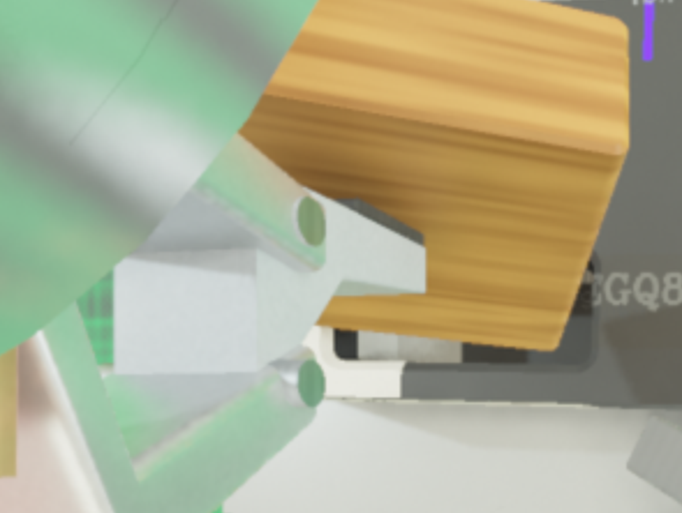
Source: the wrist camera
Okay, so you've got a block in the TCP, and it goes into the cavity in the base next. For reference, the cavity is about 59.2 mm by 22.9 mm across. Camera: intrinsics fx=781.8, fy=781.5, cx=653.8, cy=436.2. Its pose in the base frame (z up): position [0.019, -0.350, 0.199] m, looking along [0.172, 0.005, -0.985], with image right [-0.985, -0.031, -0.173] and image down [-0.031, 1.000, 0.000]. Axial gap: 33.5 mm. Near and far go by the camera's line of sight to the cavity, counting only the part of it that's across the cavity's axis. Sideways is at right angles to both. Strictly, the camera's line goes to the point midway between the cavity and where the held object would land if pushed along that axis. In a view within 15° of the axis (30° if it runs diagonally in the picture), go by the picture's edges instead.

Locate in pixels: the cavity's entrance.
(455, 308)

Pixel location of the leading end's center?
(392, 281)

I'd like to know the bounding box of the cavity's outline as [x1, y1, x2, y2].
[327, 253, 591, 364]

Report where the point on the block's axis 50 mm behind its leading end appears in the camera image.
(377, 52)

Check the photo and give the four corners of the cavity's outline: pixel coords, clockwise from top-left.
(330, 255), (591, 253), (588, 364), (327, 360)

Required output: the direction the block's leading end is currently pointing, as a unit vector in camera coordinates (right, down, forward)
[-0.27, 0.34, 0.90]

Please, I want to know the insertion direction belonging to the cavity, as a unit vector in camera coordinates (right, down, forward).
[0.17, 0.00, 0.98]

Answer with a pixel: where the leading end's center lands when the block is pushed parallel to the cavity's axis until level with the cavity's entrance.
(471, 312)

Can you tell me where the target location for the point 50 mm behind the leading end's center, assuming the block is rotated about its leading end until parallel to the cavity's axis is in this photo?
(158, 190)

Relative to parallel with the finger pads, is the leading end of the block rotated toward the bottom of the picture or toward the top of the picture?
down

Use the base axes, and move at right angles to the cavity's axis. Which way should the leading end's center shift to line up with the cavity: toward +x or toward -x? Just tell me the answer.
+x

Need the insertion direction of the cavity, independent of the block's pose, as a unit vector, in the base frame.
[0.00, 0.00, -1.00]

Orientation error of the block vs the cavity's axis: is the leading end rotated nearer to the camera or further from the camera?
further

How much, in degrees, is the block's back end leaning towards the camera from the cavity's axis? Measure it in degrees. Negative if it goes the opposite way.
+18

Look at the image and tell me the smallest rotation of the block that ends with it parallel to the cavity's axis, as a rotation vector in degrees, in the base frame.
[-21, 25, 0]

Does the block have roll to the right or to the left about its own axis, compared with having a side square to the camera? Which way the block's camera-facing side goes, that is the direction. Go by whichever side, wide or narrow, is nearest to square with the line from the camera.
left

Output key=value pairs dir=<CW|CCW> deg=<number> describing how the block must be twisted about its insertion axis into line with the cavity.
dir=CW deg=2

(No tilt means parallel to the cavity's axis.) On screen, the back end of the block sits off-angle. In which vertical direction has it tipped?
Up

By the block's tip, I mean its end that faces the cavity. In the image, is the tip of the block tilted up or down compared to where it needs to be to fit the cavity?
down

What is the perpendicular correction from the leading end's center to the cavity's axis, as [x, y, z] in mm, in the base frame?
[3.7, -0.8, 0.0]

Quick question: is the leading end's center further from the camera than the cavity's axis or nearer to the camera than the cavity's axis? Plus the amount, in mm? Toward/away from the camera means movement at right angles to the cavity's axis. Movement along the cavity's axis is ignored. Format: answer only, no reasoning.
nearer, 4 mm

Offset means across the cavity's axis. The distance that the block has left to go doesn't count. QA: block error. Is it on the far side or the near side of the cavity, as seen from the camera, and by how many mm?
Near side, 4 mm
